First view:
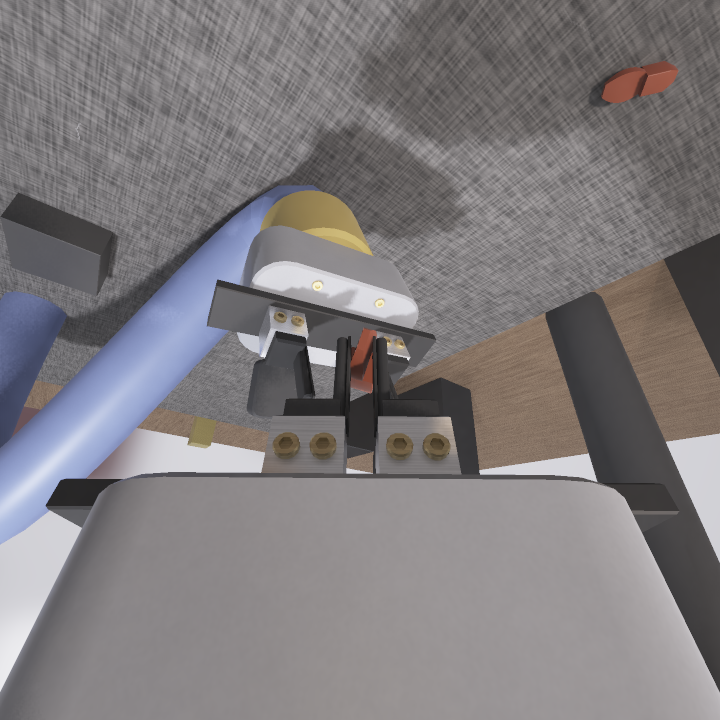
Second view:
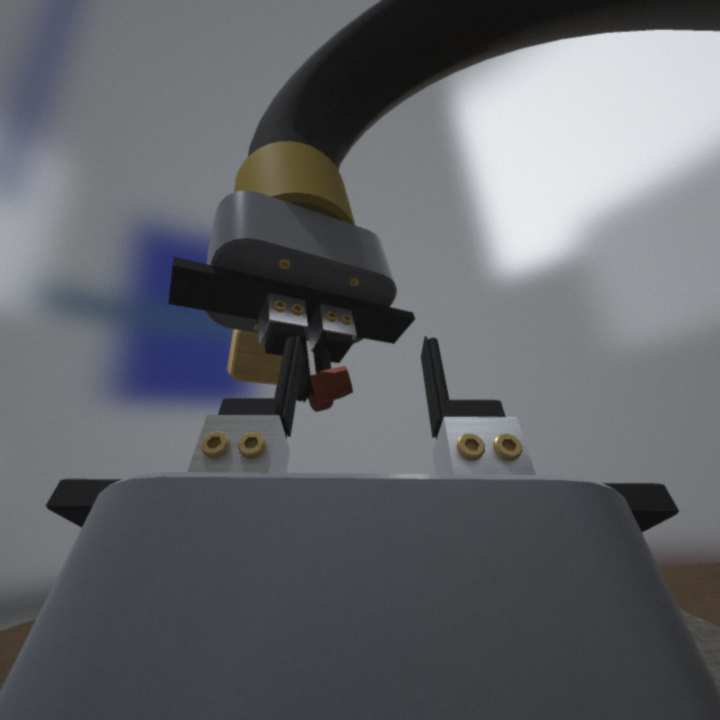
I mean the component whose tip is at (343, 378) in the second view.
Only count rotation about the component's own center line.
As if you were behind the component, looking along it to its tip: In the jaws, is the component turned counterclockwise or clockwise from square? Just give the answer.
Clockwise

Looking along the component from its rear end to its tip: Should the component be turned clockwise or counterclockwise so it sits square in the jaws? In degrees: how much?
Counterclockwise, 17 degrees
